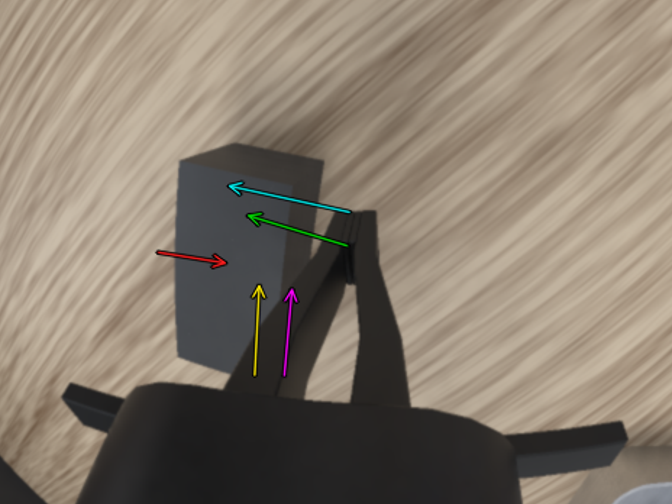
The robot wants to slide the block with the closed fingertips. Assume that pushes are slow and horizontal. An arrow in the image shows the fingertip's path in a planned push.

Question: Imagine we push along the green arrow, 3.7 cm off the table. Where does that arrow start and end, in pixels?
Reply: From (347, 245) to (248, 215)

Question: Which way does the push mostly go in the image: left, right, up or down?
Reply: left

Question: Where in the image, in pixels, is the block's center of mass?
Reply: (248, 258)

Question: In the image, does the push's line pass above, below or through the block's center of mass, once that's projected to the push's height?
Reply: Above it

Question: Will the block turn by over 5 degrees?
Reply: Yes.
